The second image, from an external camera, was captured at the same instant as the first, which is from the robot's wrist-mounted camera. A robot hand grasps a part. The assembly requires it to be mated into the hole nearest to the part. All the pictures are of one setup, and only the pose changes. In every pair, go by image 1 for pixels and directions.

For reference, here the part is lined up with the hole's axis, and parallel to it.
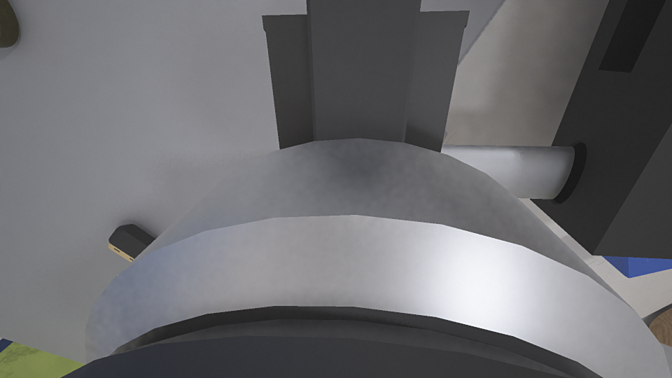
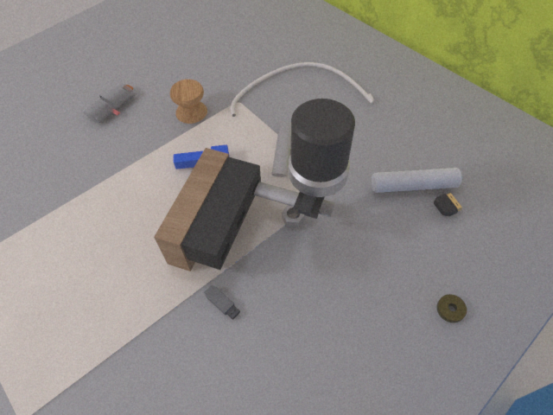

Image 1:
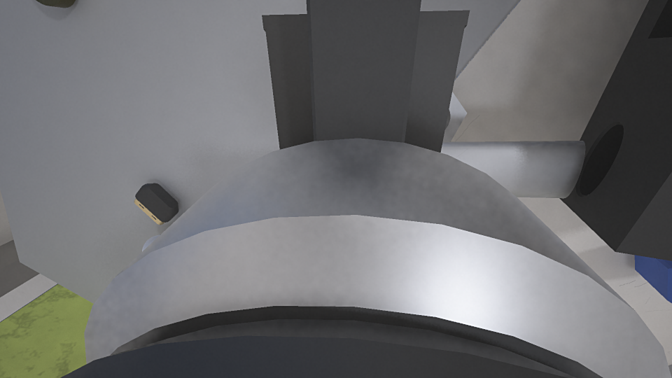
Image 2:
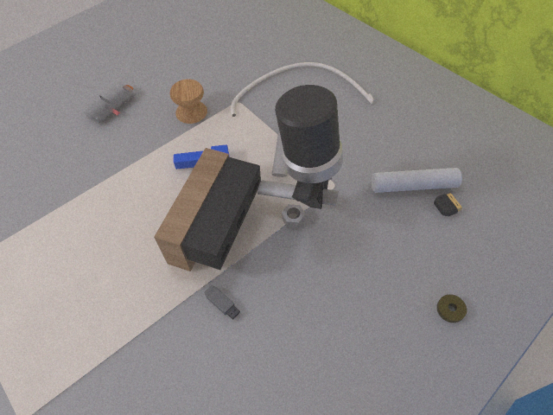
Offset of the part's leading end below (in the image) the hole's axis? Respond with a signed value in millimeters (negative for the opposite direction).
3.8
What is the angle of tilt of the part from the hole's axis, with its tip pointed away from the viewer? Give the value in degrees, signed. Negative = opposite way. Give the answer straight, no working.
3
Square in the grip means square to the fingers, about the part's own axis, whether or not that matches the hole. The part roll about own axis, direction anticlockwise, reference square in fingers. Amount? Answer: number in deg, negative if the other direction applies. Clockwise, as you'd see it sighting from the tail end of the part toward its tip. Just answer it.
3
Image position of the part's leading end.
(572, 170)
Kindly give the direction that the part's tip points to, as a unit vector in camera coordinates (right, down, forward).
[0.99, 0.02, -0.16]
